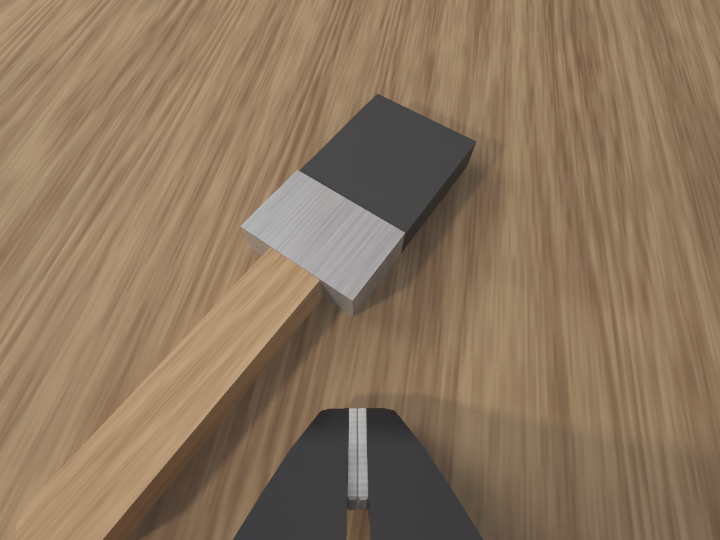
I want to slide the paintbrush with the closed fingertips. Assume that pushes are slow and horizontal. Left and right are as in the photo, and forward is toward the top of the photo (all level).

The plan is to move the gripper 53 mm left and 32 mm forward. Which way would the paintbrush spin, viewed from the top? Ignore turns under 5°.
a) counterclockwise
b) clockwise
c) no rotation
b

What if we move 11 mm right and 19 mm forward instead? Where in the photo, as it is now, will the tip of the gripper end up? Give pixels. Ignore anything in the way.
[396, 340]

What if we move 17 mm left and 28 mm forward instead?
[297, 309]
